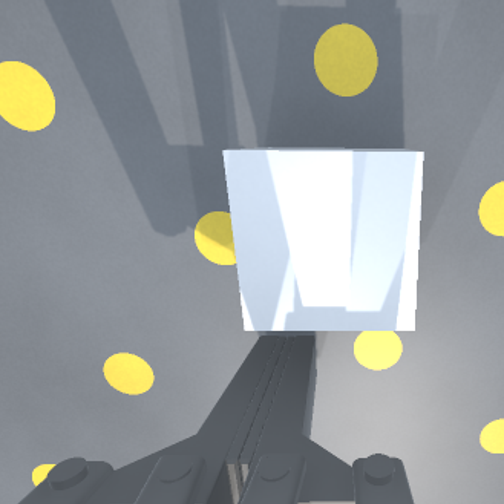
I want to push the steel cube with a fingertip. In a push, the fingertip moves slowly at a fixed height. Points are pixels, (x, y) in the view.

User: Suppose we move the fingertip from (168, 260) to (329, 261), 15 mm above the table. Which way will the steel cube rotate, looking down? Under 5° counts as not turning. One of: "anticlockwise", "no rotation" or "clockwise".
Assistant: anticlockwise
